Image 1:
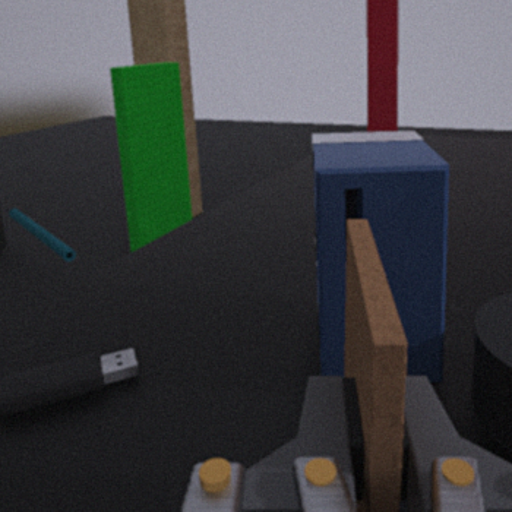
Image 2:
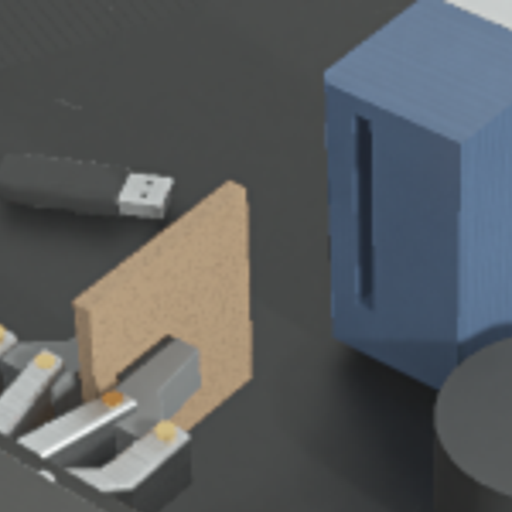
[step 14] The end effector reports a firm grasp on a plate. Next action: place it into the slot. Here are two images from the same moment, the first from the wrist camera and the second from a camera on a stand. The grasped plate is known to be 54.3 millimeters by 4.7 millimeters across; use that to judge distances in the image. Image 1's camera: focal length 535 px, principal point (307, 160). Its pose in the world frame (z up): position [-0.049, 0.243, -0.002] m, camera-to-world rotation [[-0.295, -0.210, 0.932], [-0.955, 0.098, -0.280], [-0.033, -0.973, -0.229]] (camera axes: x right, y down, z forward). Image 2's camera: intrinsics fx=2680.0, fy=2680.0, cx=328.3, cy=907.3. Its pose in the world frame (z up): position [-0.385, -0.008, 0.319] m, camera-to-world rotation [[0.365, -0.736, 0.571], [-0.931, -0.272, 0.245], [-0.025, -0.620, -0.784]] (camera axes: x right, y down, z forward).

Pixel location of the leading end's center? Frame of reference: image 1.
(354, 323)
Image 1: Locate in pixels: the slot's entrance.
(354, 270)
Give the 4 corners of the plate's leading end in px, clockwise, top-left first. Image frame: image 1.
(347, 218), (367, 218), (361, 419), (343, 419)
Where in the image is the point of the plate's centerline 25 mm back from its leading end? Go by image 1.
(365, 389)
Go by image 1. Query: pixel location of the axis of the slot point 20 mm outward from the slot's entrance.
(360, 301)
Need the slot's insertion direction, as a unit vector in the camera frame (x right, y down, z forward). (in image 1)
[0.00, -0.23, 0.97]
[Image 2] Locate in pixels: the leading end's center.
(241, 281)
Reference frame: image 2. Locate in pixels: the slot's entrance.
(363, 216)
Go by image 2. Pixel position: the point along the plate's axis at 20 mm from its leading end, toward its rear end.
(184, 327)
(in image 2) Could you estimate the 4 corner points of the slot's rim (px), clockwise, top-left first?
(351, 112), (371, 120), (373, 313), (356, 304)
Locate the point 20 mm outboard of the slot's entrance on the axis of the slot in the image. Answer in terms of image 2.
(310, 259)
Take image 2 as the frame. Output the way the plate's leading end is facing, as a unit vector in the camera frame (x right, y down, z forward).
[0.62, -0.62, 0.47]
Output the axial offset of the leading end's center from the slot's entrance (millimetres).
40.4
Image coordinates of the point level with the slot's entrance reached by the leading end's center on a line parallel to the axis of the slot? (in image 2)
(351, 193)
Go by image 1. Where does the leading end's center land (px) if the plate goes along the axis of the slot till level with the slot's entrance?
(343, 257)
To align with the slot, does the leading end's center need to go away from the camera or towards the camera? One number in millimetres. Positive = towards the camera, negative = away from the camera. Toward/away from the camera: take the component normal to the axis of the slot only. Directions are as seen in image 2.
-1.5
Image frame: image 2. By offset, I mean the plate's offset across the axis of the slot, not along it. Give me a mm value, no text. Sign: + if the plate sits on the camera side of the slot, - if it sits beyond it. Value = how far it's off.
1.5
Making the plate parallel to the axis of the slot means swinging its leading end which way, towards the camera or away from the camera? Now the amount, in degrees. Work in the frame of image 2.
0.0°
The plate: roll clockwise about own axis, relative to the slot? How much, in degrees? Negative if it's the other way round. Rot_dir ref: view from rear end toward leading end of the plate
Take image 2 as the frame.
1.9
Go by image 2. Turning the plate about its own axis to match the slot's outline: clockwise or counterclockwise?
Counterclockwise
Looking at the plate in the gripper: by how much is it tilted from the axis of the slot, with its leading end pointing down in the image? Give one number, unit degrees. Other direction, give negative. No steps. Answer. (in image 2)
0.0
